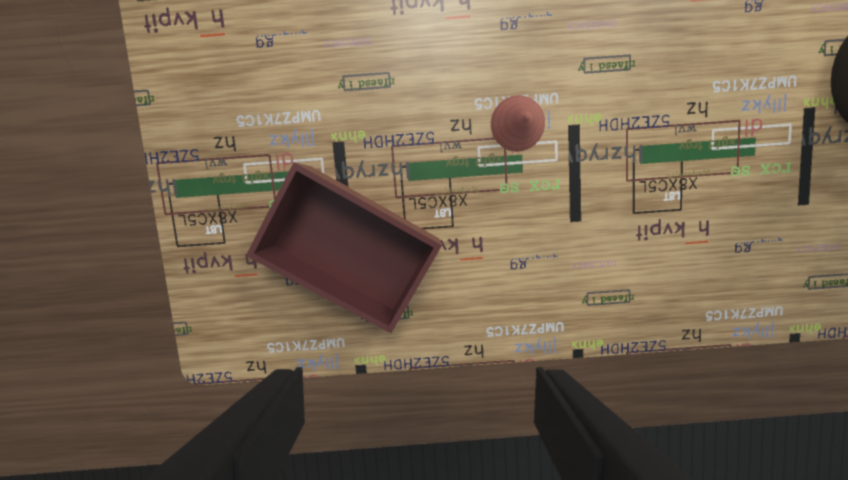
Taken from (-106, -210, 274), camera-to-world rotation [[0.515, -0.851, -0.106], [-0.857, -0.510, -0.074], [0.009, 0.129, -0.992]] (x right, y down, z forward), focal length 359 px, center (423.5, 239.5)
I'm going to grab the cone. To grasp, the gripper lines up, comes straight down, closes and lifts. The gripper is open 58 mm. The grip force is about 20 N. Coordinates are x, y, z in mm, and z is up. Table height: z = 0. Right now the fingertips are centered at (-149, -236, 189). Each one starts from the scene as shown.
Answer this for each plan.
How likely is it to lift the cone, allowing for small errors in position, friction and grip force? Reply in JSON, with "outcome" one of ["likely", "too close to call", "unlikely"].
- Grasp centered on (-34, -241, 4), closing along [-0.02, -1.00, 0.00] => {"outcome": "unlikely"}
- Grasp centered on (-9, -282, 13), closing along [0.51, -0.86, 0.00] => {"outcome": "unlikely"}
